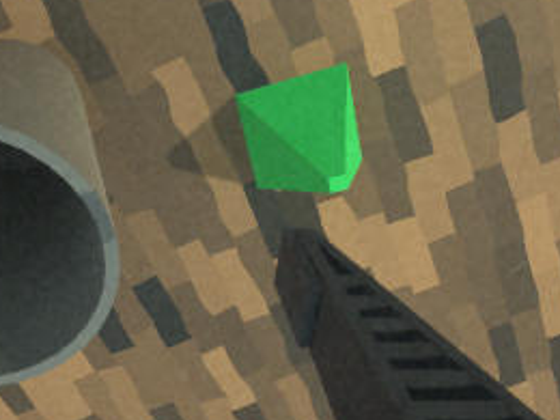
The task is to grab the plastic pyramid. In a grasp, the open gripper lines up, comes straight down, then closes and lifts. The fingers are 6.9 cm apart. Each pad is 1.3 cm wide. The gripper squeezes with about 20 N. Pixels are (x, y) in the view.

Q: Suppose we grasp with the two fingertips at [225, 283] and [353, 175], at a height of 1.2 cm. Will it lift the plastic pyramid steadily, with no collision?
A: No.
